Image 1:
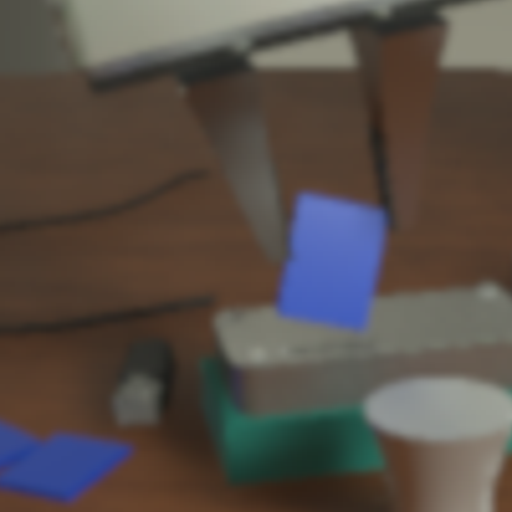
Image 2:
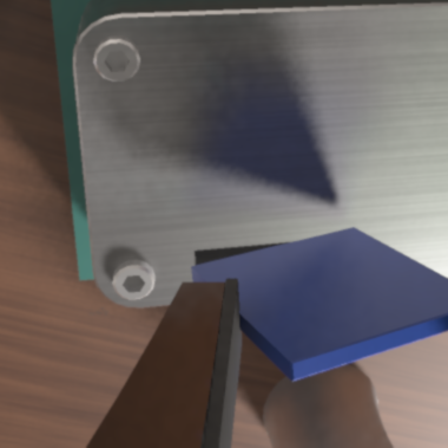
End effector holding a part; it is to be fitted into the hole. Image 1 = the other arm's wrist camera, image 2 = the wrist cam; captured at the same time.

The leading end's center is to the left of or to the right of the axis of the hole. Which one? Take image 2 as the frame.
Left
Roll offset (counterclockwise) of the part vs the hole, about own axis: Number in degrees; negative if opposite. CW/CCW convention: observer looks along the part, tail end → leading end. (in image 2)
1
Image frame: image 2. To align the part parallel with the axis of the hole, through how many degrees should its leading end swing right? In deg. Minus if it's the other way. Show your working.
Leading end at (276, 252)
30 mm back along its center line: (387, 332)
If it were straight, that would be at (314, 406)
The difference has a component of 88.9 px right
At about 9.5 px/mm, that's 88.9 / 9.5 = 9.4 mm
Its tail end leans asin(9.4 / 30) = 18° that way, so its leading end points left
Answer: 18
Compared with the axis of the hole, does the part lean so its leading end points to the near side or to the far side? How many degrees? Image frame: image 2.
Far side, 10 deg
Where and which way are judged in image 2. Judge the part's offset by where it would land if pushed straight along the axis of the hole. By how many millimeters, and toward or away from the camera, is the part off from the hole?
3.9 mm toward the camera.
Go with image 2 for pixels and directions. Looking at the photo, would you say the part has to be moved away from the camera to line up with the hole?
Yes
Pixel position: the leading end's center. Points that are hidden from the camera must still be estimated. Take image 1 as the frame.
(320, 323)
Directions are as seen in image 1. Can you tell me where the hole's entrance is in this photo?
(330, 347)
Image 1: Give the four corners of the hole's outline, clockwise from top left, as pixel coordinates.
(282, 350), (375, 340), (378, 344), (284, 353)
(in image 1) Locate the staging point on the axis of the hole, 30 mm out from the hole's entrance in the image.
(327, 236)
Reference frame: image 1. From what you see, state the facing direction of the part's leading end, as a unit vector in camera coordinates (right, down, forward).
[-0.18, 0.98, 0.12]
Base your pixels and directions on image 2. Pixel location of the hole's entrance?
(282, 252)
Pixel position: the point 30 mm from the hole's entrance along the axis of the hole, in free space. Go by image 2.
(319, 395)
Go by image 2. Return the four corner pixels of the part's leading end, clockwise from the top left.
(190, 266), (353, 226), (354, 240), (192, 281)
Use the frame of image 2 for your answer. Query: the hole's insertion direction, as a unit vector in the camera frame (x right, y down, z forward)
[-0.20, -0.37, 0.91]
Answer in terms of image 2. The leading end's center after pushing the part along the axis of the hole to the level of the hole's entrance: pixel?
(270, 231)
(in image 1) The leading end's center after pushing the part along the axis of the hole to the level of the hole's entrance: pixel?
(321, 343)
